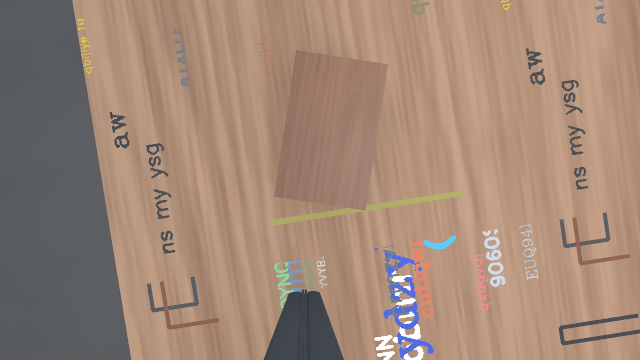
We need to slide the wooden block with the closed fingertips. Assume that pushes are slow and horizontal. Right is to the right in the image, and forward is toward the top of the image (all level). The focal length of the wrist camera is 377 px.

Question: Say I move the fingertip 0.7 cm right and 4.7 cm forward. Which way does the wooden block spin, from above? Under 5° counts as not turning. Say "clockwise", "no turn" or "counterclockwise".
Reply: no turn
